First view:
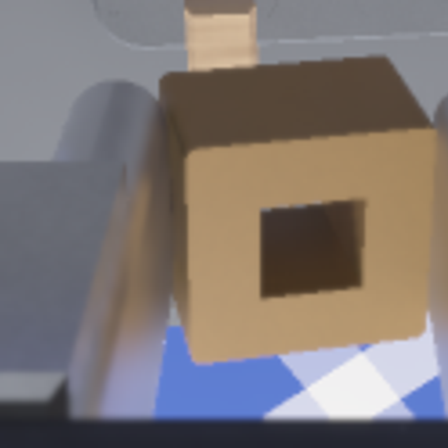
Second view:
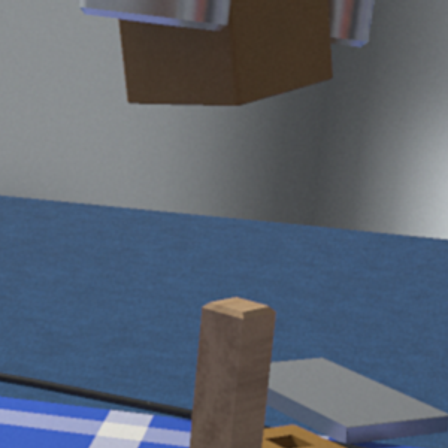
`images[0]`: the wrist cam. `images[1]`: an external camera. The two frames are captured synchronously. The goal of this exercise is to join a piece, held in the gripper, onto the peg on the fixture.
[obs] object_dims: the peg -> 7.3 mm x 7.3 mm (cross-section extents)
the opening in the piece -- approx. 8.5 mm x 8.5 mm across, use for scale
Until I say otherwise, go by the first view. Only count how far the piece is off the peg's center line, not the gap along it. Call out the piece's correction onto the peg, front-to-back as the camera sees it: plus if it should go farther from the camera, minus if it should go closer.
-3 mm
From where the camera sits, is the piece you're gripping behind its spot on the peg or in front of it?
Behind
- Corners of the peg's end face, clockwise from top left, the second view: (210, 302), (236, 297), (269, 306), (242, 311)
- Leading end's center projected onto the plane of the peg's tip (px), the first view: (258, 61)
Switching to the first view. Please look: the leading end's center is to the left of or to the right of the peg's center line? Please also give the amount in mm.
3 mm right
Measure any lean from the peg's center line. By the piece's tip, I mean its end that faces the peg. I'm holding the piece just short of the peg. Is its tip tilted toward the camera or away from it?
Toward the camera.
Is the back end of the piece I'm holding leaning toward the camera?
No.
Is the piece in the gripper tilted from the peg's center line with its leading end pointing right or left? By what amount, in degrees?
8° left
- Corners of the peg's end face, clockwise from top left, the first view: (192, 16), (249, 13), (251, 67), (195, 70)
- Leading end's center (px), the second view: (229, 91)
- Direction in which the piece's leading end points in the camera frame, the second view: [0.12, 0.95, 0.29]
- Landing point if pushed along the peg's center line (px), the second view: (210, 304)
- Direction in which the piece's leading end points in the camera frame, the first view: [-0.22, -0.51, 0.83]
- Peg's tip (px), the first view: (222, 42)
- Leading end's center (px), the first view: (274, 166)
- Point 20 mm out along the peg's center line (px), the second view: (253, 161)
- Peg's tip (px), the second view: (239, 304)
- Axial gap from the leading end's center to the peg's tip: 29 mm
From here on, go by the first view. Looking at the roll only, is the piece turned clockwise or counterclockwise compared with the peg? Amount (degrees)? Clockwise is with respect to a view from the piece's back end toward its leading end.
2° clockwise
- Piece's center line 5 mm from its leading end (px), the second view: (226, 53)
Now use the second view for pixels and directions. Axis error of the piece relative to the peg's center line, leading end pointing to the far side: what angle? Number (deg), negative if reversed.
3
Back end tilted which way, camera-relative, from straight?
Toward the camera.
